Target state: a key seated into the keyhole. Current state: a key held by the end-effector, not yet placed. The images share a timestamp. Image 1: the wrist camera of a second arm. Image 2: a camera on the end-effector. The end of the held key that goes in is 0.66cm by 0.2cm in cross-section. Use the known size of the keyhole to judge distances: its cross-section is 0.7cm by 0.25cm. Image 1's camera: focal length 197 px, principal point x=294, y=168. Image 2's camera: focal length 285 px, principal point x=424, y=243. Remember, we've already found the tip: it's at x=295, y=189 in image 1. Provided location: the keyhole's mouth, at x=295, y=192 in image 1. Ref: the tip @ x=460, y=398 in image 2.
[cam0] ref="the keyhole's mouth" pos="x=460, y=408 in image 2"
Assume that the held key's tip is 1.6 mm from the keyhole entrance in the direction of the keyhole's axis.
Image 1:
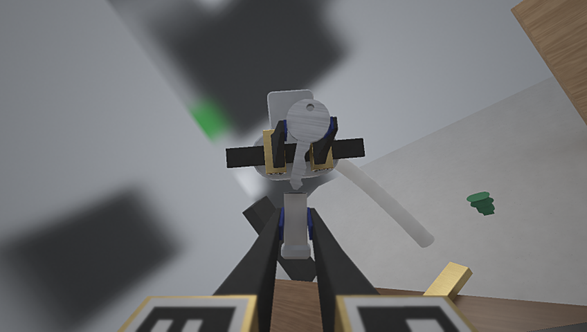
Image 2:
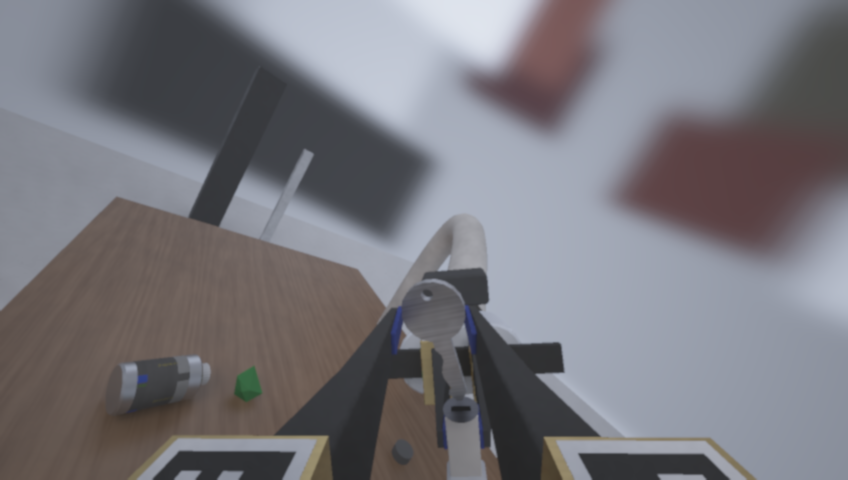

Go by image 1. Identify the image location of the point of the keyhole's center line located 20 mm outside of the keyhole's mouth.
x=295, y=153
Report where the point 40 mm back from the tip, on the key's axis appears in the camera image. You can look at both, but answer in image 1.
x=309, y=111
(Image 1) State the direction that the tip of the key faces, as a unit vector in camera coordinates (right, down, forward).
[-0.18, 0.98, -0.07]
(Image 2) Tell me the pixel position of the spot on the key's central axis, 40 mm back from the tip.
x=429, y=298
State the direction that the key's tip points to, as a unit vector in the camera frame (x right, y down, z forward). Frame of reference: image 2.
[0.29, 0.95, 0.16]
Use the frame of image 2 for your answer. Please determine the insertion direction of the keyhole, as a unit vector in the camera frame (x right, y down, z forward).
[0.10, 0.98, 0.18]
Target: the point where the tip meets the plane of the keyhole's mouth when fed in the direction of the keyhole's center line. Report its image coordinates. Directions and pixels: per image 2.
x=460, y=402
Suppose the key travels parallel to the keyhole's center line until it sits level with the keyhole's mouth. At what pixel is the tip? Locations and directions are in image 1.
x=295, y=192
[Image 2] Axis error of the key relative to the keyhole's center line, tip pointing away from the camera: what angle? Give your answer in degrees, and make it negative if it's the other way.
0
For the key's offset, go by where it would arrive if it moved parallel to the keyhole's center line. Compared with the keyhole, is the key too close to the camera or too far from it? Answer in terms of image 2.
Too far
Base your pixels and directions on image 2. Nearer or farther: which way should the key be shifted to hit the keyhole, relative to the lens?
Nearer
